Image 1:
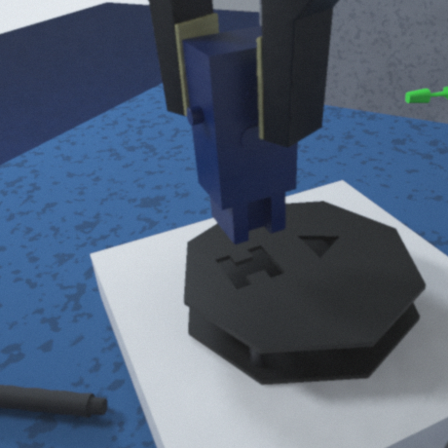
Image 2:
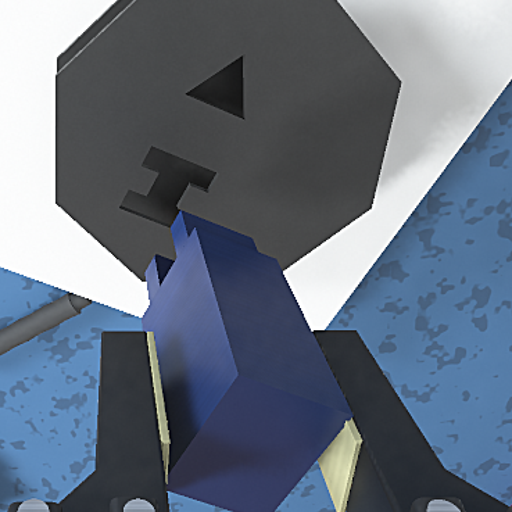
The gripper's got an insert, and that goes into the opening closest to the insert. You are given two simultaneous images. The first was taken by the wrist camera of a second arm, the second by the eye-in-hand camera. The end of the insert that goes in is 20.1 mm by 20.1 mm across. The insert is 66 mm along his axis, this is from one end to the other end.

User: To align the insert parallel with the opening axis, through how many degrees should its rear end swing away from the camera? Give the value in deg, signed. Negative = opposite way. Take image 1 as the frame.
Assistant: 0
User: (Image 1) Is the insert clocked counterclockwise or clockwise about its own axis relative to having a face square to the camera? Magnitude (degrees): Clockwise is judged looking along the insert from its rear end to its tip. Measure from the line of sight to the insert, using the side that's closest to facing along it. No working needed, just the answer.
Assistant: 25 degrees counterclockwise
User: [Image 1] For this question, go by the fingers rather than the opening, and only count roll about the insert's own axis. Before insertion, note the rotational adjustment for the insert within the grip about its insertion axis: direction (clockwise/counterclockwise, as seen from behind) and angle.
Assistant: Counterclockwise, 24°
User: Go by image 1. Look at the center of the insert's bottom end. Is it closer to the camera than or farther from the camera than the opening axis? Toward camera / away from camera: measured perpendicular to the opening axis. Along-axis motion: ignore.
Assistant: Closer
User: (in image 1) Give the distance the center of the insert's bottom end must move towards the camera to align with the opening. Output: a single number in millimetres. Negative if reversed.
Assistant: -7.1
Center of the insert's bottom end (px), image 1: (248,224)
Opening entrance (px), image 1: (249,266)
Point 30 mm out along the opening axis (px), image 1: (246,202)
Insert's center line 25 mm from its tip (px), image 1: (245,162)
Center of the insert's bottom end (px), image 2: (197,253)
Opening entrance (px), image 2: (168,191)
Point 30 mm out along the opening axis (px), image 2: (182,246)
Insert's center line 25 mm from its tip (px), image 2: (213,312)
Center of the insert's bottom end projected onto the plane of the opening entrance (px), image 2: (184,207)
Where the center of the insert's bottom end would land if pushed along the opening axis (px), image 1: (250,277)
